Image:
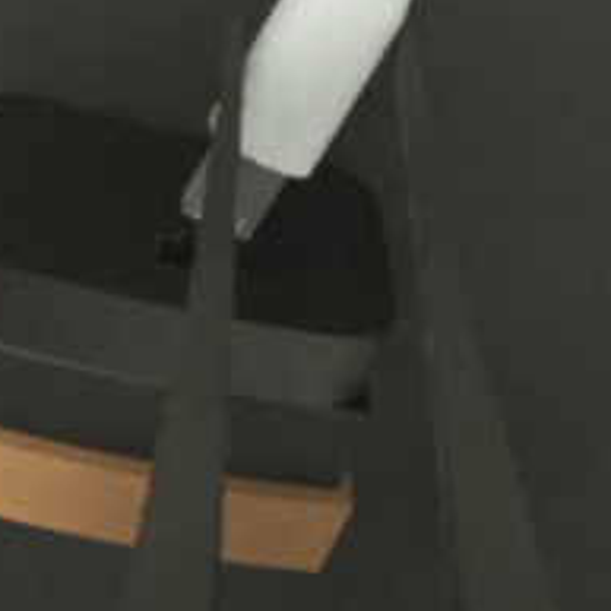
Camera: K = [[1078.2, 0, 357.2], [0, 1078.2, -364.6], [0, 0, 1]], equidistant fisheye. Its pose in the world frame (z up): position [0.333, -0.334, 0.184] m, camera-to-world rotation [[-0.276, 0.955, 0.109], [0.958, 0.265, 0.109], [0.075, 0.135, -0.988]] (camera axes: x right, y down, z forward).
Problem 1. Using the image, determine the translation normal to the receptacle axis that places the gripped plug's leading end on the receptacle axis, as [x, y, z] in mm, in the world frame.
[0.0, -1.2, 0.1]
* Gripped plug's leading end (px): (213, 219)

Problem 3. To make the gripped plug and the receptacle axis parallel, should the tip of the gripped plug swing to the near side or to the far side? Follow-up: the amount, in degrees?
Far side, 14°

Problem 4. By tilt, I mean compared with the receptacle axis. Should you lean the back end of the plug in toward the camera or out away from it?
toward
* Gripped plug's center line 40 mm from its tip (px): (334, 20)

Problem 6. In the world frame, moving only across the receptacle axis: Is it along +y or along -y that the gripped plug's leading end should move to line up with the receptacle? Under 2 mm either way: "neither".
neither

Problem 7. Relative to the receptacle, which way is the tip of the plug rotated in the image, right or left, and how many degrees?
Left, 13 degrees

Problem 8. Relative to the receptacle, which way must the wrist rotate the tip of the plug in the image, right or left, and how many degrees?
Right, 13 degrees
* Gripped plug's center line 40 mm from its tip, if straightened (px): (273, 18)
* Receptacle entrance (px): (194, 257)

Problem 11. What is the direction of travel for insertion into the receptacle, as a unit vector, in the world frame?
[1.00, 0.00, 0.00]

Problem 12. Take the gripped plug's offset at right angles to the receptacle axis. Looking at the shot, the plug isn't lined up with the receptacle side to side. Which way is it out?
Right
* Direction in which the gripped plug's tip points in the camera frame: [-0.50, 0.86, -0.13]

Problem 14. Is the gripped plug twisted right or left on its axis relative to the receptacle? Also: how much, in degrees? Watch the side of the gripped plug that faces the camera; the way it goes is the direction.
0°
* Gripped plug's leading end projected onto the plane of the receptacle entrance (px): (201, 258)
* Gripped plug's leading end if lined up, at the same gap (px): (205, 218)
